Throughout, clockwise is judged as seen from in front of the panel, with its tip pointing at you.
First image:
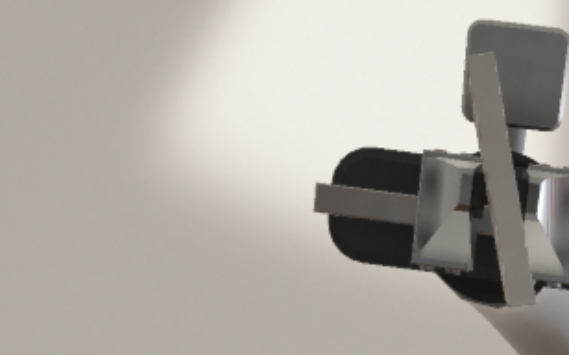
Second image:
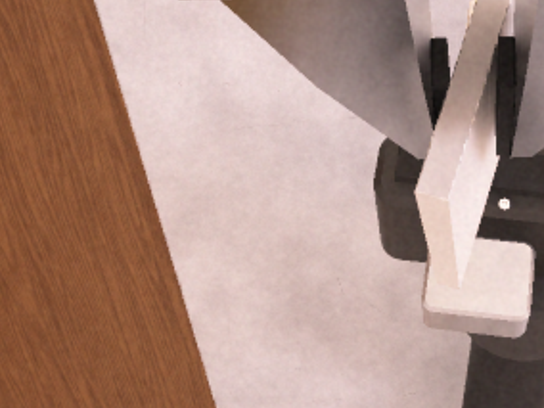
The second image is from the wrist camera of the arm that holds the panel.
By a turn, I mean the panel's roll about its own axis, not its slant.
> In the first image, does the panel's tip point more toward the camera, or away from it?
Toward
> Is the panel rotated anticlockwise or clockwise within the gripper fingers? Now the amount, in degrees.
17° anticlockwise
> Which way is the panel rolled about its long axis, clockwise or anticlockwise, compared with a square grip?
Anticlockwise
